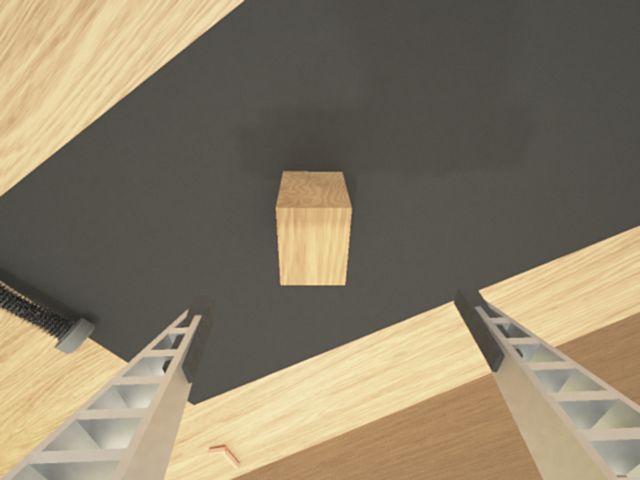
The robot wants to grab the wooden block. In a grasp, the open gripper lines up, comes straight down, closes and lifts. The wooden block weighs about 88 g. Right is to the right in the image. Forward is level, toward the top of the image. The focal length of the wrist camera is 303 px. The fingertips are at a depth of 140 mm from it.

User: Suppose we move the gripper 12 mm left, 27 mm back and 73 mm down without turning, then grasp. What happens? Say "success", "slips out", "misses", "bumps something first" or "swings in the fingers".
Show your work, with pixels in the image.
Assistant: Open fingertips: (232, 256) and (387, 252)
Their height above the table: 39 mm
Way in: clear.
The fingers overlap it by 20 mm from their tips.
Width at the pads: 42 mm
Once gripped, the pads press on it head-on.
Weight: about 88 g
Center of mass: (312, 225), 18 mm horizontally from the middle of where it's gripped
The pads can hold that.
Answer: success

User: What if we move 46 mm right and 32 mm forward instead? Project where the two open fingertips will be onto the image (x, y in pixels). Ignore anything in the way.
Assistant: (316, 242) and (584, 235)
